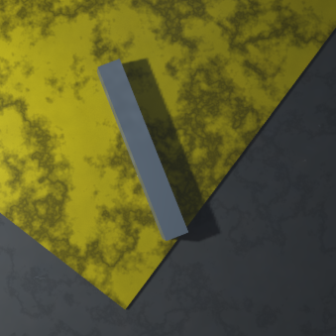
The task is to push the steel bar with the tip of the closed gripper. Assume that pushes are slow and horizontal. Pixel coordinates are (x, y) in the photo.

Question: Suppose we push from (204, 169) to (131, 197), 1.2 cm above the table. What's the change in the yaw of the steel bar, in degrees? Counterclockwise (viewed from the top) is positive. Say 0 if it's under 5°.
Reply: -29
